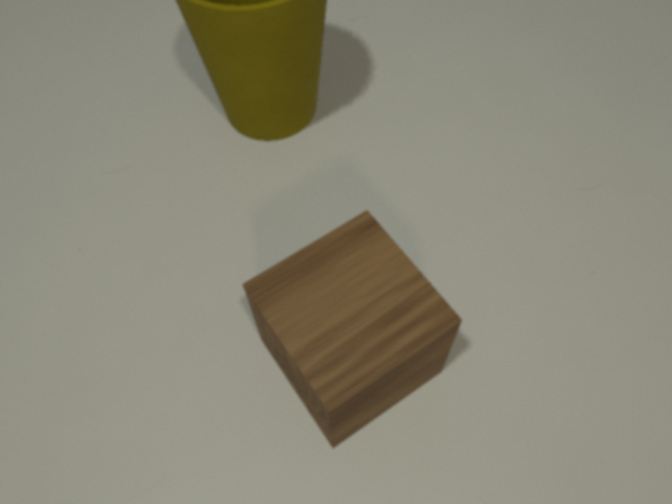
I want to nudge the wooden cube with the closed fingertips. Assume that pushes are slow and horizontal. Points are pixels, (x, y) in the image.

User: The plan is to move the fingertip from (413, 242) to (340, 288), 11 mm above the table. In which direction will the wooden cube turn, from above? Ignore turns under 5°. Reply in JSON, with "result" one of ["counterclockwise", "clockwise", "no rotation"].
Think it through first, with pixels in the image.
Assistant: In the image, it goes mostly left.
The center of mass is at (349, 331). Projected to the push's height, it's at (349, 348).
The push's line passes above the center of mass.
Pushing left, above the center of mass, turns it counterclockwise.
Answer: {"result": "counterclockwise"}
